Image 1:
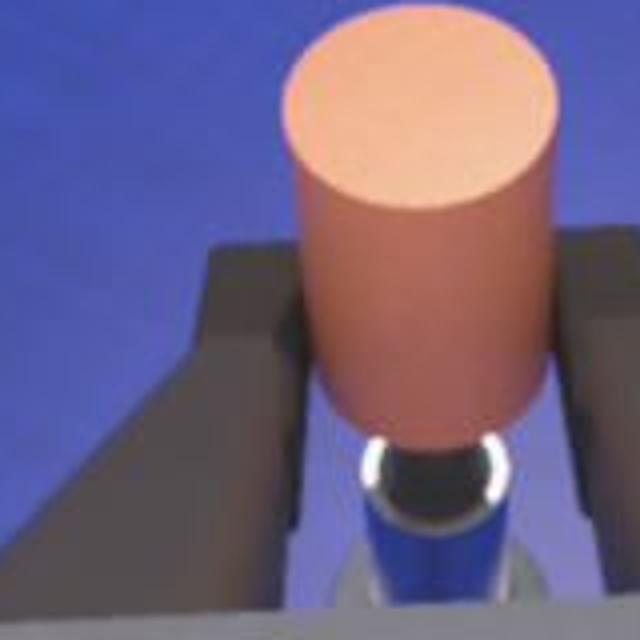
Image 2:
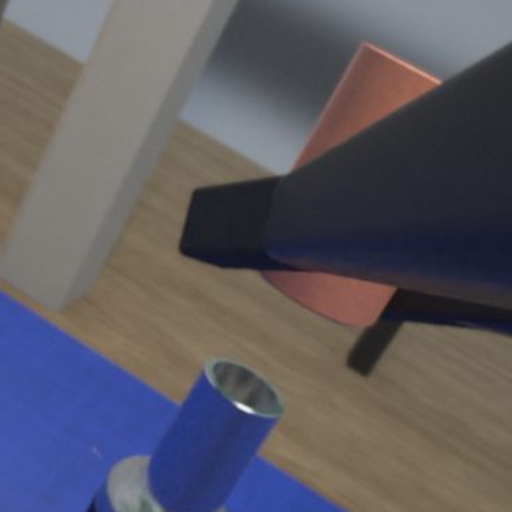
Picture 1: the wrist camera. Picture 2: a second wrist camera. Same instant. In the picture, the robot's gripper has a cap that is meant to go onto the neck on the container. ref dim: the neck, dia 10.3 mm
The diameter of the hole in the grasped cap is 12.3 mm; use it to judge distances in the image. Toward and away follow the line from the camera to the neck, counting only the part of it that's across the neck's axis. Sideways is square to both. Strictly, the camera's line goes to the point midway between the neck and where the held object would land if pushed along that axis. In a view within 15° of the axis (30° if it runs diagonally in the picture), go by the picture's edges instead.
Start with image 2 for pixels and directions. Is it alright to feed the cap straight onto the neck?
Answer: Yes. It's lined up and straight, so slide it straight on.

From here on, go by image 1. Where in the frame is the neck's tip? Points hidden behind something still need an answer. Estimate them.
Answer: (435, 468)

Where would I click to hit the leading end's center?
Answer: (431, 352)

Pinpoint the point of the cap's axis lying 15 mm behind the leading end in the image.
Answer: (424, 206)

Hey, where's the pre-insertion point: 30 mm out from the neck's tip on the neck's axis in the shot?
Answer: (426, 192)

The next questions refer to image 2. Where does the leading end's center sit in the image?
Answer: (309, 284)

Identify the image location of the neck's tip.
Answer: (245, 385)

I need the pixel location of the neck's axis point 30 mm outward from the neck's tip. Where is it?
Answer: (387, 154)

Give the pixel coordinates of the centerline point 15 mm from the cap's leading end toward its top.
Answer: (383, 163)

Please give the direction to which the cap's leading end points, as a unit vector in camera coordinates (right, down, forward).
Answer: [-0.44, 0.83, 0.34]

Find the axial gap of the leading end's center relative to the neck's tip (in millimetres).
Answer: 14.1

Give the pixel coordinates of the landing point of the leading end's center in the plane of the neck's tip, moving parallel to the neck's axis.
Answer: (246, 386)

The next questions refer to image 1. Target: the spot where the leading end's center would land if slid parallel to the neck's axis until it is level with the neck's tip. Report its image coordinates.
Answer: (435, 471)
